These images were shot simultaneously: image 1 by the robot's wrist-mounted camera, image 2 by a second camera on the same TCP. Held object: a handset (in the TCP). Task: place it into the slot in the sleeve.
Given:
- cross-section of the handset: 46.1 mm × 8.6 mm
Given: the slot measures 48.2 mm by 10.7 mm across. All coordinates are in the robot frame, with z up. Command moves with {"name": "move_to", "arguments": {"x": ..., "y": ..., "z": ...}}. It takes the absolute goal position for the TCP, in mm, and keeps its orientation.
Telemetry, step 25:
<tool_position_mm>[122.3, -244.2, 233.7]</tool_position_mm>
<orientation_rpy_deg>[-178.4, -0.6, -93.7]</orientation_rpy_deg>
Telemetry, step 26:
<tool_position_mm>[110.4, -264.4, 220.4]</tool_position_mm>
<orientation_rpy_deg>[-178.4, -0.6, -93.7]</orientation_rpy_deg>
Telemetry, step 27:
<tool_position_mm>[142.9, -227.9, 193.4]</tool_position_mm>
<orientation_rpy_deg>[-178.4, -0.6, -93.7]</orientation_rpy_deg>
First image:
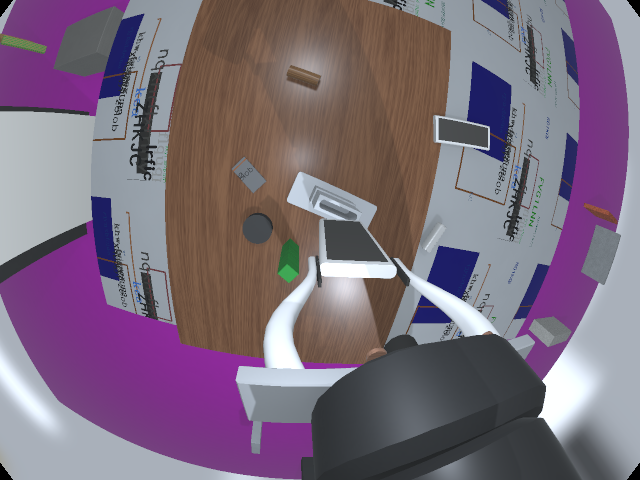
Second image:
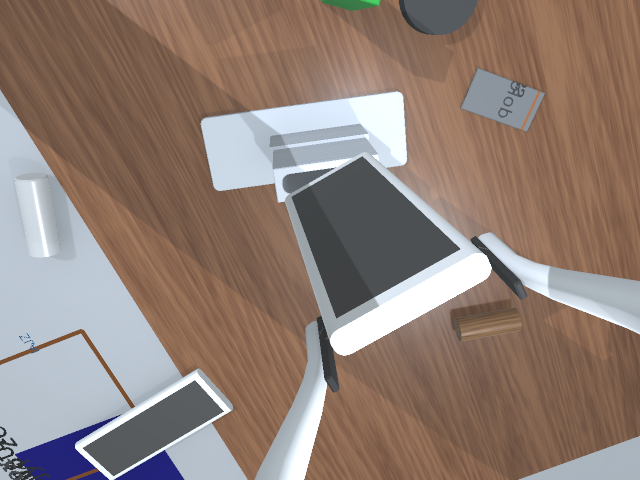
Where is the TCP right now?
[142.9, -227.9, 193.4]
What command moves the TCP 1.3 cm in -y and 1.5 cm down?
{"name": "move_to", "arguments": {"x": 142.9, "y": -240.9, "z": 178.4}}
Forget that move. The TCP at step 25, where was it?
[122.3, -244.2, 233.7]
